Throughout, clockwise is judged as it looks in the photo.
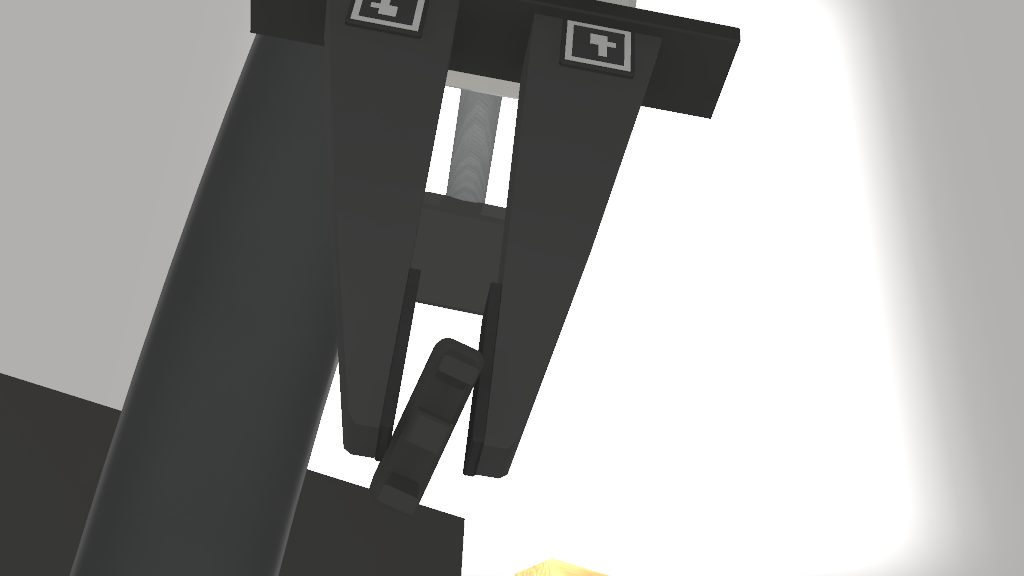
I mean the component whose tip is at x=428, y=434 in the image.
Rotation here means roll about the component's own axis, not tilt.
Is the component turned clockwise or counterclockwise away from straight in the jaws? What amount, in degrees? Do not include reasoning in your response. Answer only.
Clockwise, 15.3°
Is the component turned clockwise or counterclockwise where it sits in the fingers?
Clockwise
